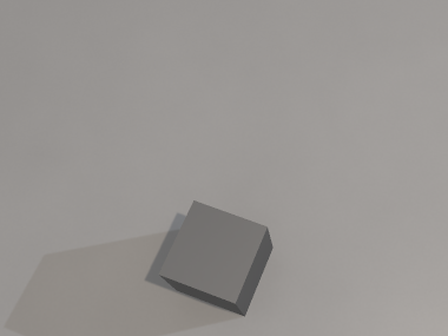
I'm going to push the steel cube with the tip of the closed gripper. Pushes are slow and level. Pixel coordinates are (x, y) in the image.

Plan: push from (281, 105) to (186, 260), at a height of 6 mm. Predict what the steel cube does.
It slides, and turns counterclockwise by about 60° (seen from above).
